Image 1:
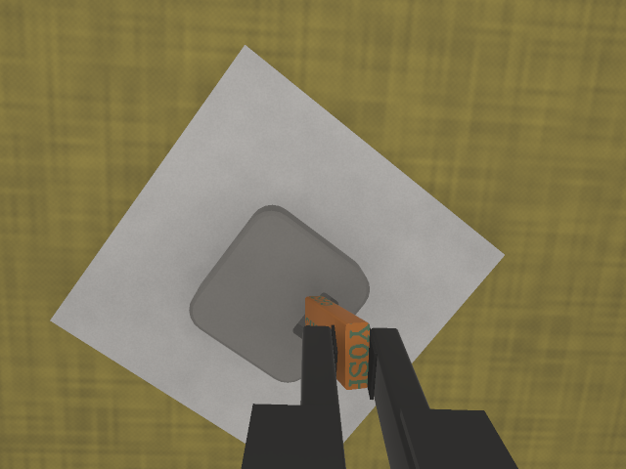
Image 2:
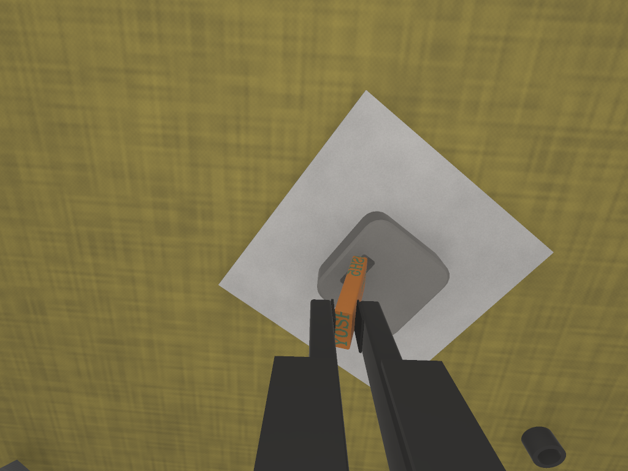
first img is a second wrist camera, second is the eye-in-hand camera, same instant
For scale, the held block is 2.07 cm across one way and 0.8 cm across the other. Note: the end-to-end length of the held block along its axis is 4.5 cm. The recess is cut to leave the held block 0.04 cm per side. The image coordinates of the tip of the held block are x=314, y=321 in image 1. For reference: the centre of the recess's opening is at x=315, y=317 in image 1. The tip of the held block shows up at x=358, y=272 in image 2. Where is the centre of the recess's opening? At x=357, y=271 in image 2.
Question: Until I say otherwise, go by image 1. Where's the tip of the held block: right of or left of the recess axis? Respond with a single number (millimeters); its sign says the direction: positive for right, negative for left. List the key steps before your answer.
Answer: Tip at x=314, y=321, recess at x=315, y=317
Gap along the axis ≈ 2.4 mm
Pushed straight in, it lands at x=314, y=319
Its miss has a component of 1.8 px left
Scale that way ≈ 2.45 px/mm
Offset = 1.8 / 2.45 = 0.7 mm
Answer: -0.7

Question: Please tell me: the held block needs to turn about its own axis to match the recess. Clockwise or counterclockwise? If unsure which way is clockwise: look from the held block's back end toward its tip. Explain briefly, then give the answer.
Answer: Across its tip, its midline runs from x=314, y=346 to x=314, y=296
Matched to the recess, that would run from x=299, y=343 to x=328, y=300
So it's rolled about 36° counterclockwise
Answer: Clockwise

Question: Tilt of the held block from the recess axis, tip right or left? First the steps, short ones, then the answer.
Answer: Tip at x=314, y=321
30 mm back along its center line: x=340, y=342
If it were straight, that would be at x=320, y=355
The difference has a component of 21.8 px right
At about 2.95 px/mm, that's 21.8 / 2.95 = 7.4 mm
Its back end leans asin(7.4 / 30) = 14° that way, so its tip points left
Answer: Left

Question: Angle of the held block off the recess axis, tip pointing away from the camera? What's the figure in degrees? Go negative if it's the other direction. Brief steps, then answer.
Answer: Tip at x=314, y=321
30 mm back along its center line: x=340, y=342
If it were straight, that would be at x=320, y=355
The difference has a component of 8.3 px toward the camera
At about 2.72 px/mm, that's 8.3 / 2.72 = 3.1 mm
Its back end leans asin(3.1 / 30) = 6° that way, so its tip points away from the camera
Answer: 6

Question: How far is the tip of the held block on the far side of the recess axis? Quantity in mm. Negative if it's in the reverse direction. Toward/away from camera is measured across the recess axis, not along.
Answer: 0.6
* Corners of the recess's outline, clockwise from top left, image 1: x=323, y=291, x=340, y=303, x=308, y=343, x=291, y=331
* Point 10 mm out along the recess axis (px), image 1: x=317, y=327
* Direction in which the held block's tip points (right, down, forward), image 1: [-0.28, -0.06, 0.96]
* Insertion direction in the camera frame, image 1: [-0.05, -0.21, 0.98]
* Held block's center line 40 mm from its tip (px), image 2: x=344, y=322
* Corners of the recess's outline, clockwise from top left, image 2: x=363, y=253, x=376, y=262, x=350, y=289, x=338, y=280
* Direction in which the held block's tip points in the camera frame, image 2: [0.27, -0.45, 0.85]
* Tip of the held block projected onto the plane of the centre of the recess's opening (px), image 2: x=358, y=270
